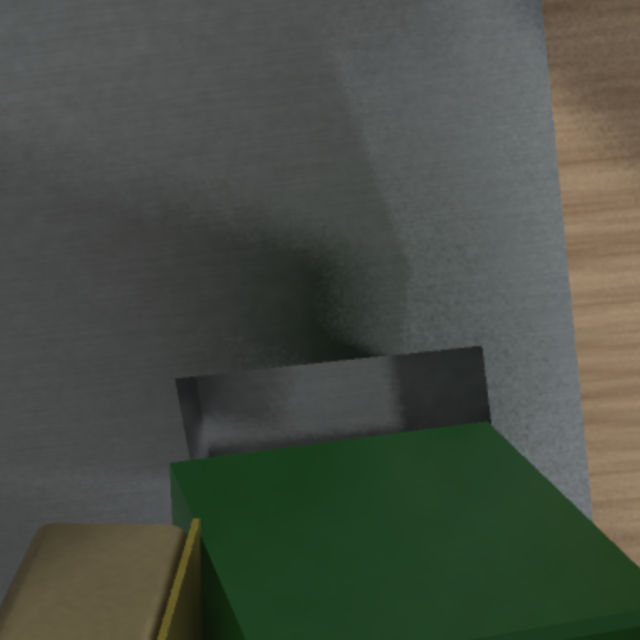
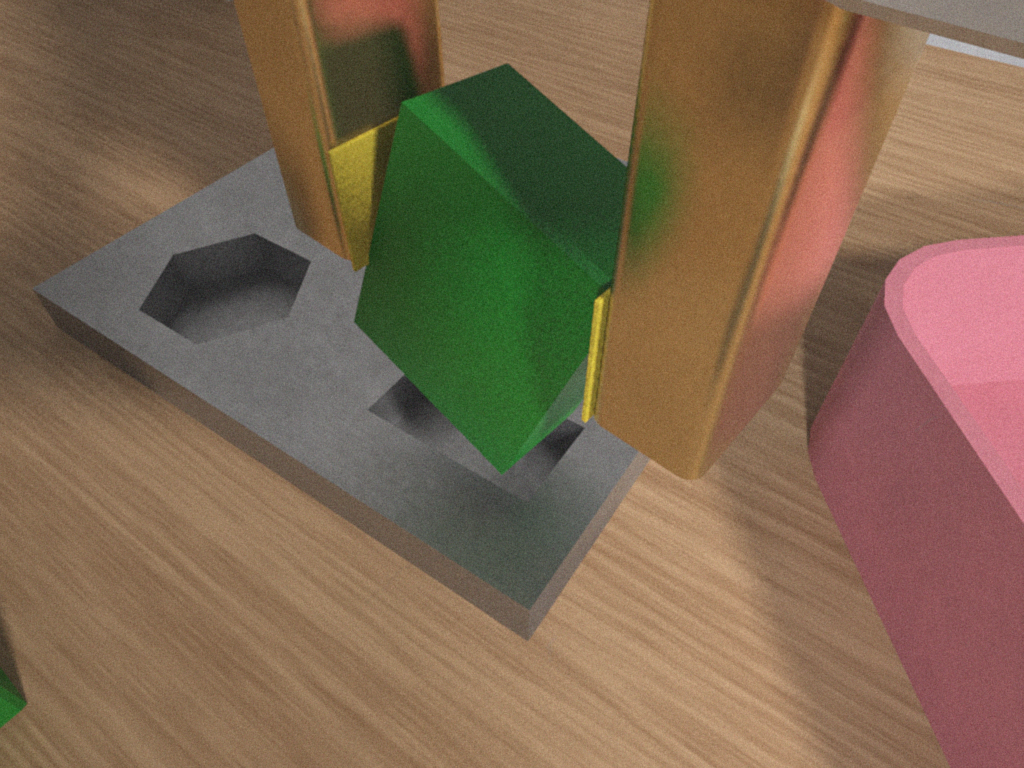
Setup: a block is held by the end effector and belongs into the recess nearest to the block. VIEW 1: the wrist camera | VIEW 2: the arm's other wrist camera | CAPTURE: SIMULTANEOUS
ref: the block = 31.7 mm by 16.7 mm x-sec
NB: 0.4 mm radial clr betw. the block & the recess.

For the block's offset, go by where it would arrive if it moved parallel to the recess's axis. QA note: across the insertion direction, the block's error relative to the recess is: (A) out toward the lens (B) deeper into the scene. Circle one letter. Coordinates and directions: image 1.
B
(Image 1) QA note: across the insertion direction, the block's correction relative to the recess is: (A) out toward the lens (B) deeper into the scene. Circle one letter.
A
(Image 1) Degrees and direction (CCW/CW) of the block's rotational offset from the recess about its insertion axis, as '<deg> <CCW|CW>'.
7 CW
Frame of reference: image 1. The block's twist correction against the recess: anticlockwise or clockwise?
The twist correction is anticlockwise.
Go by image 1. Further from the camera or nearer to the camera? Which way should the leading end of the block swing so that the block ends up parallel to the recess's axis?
nearer
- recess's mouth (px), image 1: (338, 436)
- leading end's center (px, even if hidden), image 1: (333, 518)
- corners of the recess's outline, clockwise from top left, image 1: (174, 378), (482, 345), (499, 494), (202, 524)
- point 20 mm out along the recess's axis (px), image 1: (326, 536)
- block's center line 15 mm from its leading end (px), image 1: (377, 587)
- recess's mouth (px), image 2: (474, 418)
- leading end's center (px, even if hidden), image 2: (463, 370)
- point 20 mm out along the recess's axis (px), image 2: (469, 333)
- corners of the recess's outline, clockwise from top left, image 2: (367, 410), (431, 349), (584, 427), (527, 502)
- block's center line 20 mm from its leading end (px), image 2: (502, 289)
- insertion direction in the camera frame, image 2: [0.00, 0.67, 0.74]
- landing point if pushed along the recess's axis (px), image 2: (468, 426)
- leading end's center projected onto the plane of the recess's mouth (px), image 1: (341, 452)
